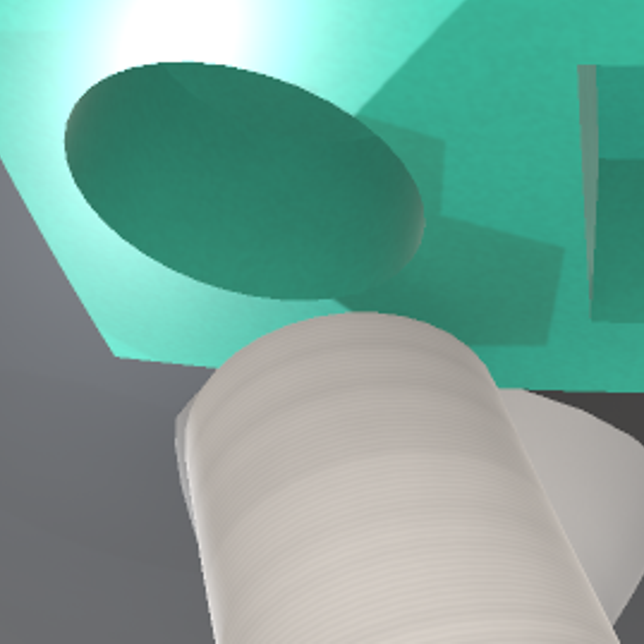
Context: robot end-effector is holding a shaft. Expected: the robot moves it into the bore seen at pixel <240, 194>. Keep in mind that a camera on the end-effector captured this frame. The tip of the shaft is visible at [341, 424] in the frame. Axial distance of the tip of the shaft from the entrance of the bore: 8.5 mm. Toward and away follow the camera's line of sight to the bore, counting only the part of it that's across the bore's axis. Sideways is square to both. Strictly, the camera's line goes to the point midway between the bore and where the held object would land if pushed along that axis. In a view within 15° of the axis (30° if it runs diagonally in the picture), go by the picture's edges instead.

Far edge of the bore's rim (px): [226, 290]
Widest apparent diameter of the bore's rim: 373 px
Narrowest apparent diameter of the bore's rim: 216 px
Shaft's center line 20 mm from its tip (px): [393, 595]
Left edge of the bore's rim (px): [64, 143]
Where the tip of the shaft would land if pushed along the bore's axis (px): [355, 344]
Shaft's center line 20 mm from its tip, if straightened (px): [310, 636]
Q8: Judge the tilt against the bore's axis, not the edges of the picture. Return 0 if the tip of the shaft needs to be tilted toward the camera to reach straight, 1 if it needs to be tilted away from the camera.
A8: 0
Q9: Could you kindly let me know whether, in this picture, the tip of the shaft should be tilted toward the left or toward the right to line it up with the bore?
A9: The tip should be tilted toward the right.
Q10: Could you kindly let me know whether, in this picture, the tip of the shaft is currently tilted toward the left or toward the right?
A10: The tip is tilted toward the left.
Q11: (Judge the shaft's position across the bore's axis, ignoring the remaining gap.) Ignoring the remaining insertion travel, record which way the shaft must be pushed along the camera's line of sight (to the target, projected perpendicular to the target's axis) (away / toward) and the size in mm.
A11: Toward, 19 mm
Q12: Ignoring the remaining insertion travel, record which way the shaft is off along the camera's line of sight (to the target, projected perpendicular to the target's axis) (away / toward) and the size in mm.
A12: Away, 19 mm
